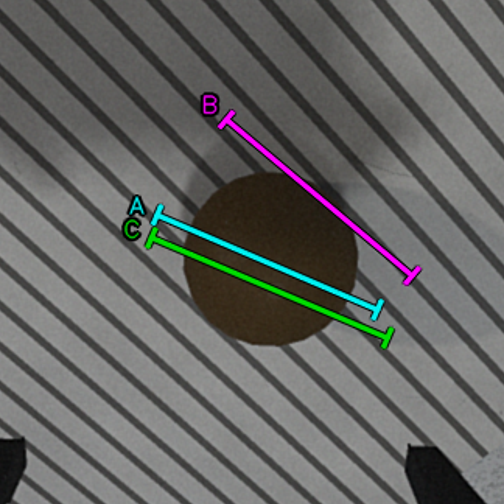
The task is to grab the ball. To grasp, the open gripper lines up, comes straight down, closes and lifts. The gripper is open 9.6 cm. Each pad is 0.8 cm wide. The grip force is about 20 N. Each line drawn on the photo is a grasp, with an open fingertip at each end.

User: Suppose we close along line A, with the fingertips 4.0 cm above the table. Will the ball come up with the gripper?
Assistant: Yes
